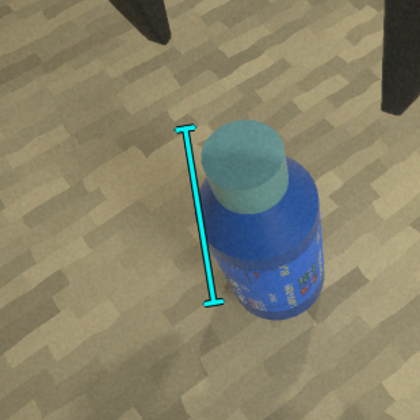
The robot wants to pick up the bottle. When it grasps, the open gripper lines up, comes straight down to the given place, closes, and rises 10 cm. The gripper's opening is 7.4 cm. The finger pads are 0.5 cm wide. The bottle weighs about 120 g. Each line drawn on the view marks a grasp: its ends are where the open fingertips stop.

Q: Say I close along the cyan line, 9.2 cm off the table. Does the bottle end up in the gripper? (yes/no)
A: no
